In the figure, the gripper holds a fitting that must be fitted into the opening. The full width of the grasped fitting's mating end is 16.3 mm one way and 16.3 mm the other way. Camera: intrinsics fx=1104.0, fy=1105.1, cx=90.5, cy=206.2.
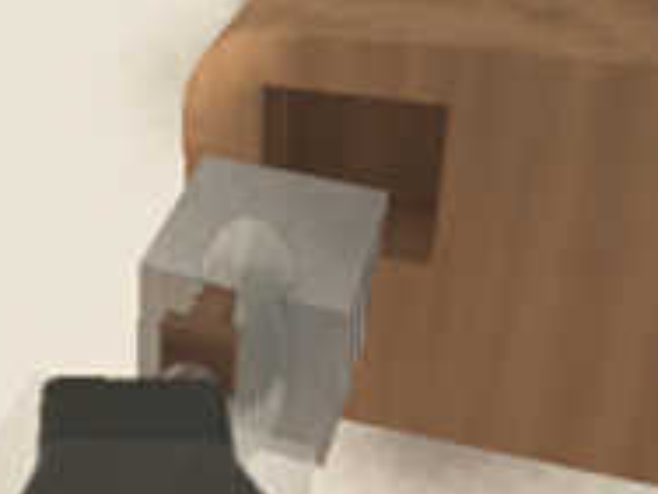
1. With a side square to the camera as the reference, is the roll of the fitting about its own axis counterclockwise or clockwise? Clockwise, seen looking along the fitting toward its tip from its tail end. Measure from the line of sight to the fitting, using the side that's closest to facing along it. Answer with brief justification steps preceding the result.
Across its tip, its midline runs from (206, 226) to (373, 263)
Square to the camera, that would run from (209, 210) to (367, 279)
So it's rolled about 14° counterclockwise
So: Counterclockwise

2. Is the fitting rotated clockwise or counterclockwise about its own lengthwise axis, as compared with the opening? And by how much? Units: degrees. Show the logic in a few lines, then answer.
Across its tip, its midline runs from (206, 226) to (373, 263)
Matched to the opening, that would run from (206, 231) to (373, 258)
So it's rolled about 4° clockwise
So: 4° clockwise

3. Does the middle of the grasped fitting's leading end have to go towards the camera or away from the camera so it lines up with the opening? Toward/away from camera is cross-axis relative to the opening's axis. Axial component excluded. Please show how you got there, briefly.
Tip at (287, 244), opening at (346, 178)
Gap along the axis ≈ 13.8 mm
Pushed straight in, it lands at (321, 174)
Its miss has a component of 6.4 px away from the camera
Scale that way ≈ 8.64 px/mm
Offset = 6.4 / 8.64 = 0.7 mm
So: Towards

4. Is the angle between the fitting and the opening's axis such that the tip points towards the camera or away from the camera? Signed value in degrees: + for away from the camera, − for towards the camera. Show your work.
If it were straight, the fitting would be seen about 34° from end-on
It's seen about 37° from end-on
Its tail end leans 37 - 34 = 3° away from the camera, so its tip points towards the camera
So: -3
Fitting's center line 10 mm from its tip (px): (258, 310)
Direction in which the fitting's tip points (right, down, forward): [0.38, -0.53, 0.76]
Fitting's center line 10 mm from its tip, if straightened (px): (258, 305)
